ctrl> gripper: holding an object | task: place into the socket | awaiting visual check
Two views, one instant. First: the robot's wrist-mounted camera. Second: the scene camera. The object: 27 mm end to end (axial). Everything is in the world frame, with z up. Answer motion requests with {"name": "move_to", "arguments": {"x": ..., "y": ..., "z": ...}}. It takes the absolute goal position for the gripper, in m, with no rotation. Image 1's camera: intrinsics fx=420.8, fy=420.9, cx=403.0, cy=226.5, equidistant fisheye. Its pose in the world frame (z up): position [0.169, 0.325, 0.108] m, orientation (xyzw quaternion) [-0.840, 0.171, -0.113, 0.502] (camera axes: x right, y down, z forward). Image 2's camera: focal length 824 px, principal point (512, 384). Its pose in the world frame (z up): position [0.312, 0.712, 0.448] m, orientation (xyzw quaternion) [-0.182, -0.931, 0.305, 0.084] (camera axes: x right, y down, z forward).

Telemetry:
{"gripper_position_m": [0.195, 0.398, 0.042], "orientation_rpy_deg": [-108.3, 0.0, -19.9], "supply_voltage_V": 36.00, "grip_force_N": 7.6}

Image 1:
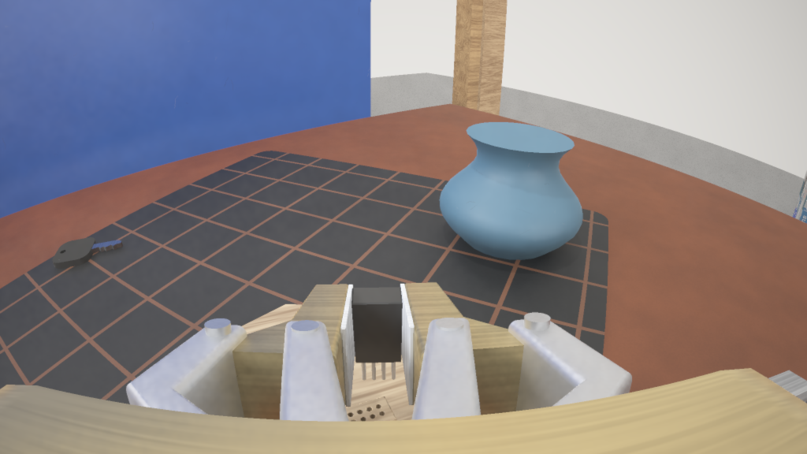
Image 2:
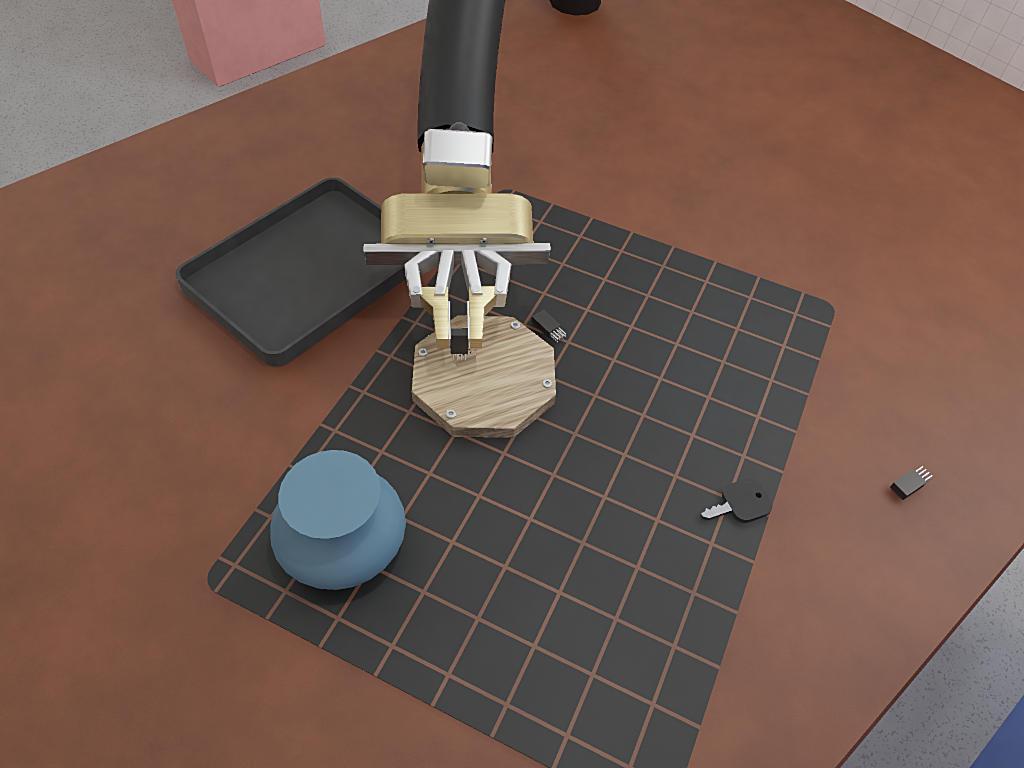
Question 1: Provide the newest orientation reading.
[-108.3, 0.0, -19.9]
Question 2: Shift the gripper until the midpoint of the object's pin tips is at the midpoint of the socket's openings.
{"name": "move_to", "arguments": {"x": 0.189, "y": 0.391, "z": 0.037}}
